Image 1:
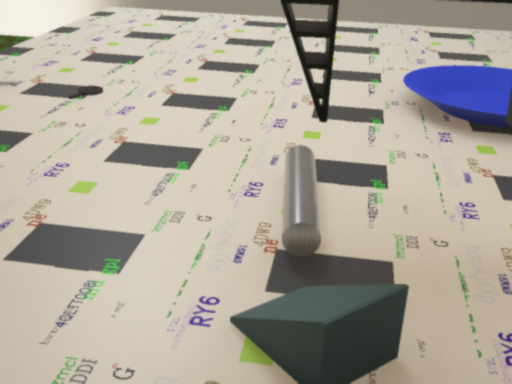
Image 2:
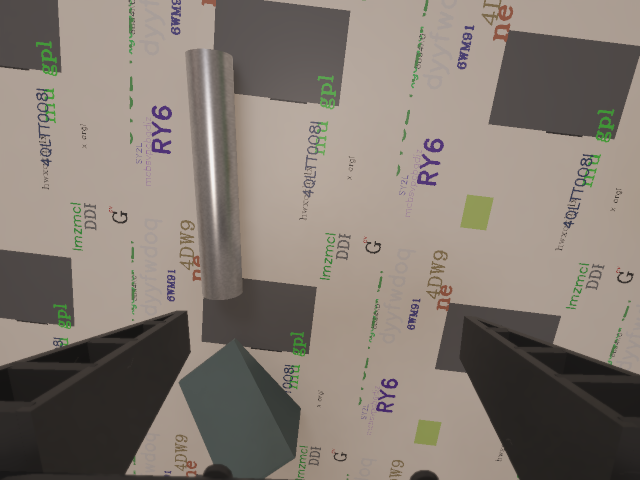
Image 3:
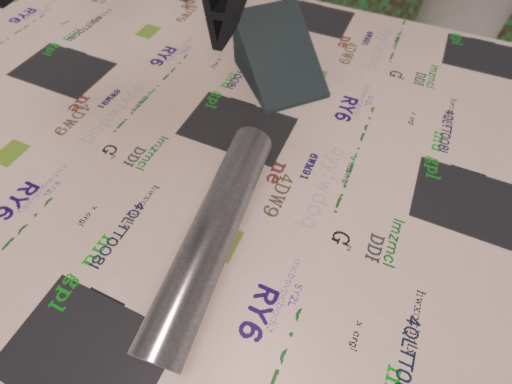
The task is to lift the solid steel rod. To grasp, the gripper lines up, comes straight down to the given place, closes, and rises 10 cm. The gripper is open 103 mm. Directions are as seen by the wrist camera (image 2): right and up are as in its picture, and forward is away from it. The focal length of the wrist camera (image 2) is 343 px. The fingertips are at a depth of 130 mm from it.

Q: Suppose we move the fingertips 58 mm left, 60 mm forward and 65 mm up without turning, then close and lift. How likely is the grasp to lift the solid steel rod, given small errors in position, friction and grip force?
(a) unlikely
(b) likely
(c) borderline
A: b

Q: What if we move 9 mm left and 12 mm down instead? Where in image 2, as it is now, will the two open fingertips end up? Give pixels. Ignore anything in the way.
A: (166, 362) and (438, 368)

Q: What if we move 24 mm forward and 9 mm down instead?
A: (209, 337) and (438, 342)

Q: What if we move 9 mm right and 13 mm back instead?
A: (200, 342) and (504, 348)
